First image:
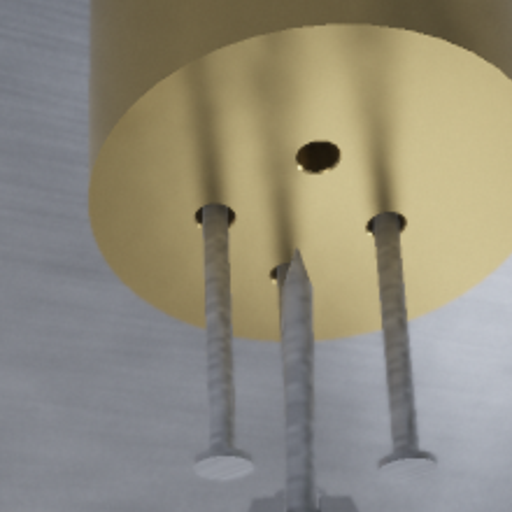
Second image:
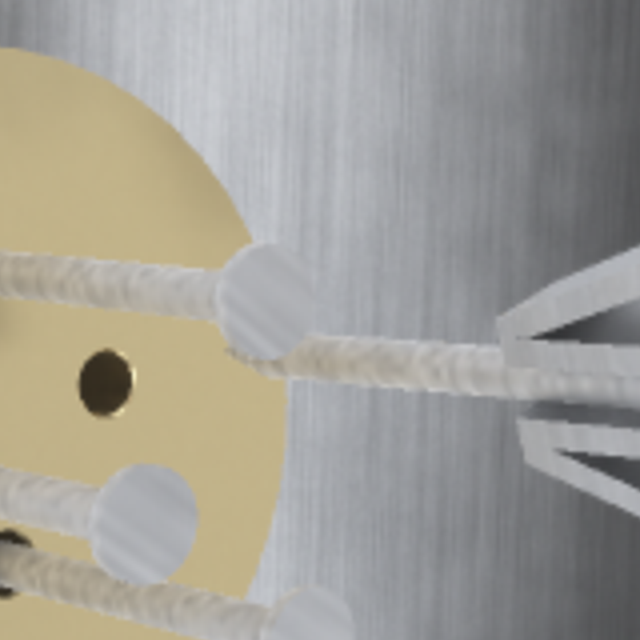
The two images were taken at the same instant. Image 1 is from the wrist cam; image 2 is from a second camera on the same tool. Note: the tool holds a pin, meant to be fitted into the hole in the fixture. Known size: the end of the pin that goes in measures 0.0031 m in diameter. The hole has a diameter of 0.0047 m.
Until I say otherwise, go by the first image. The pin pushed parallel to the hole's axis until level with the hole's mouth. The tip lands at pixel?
(290, 147)
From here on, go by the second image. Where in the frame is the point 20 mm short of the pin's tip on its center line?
(427, 366)
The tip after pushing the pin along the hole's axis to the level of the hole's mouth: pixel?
(115, 336)
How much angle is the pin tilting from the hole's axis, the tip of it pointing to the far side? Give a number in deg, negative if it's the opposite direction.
1
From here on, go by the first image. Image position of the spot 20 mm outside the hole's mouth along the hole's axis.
(329, 319)
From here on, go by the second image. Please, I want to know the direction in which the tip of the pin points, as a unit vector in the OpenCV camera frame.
[-0.75, -0.05, 0.66]
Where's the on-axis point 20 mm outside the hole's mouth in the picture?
(288, 411)
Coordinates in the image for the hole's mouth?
(107, 383)
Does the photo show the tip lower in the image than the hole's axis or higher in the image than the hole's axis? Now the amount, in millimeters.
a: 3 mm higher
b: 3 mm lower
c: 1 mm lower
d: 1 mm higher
a
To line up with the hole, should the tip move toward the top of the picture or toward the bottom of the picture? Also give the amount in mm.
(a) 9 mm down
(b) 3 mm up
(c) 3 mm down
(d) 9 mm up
c
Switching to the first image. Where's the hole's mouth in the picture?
(318, 157)
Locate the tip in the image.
(297, 249)
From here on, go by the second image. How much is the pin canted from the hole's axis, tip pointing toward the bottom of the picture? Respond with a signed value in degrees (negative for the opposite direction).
2
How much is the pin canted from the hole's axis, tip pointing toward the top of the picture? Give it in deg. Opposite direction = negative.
-2
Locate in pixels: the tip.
(226, 350)
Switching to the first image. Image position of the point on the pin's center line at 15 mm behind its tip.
(299, 379)
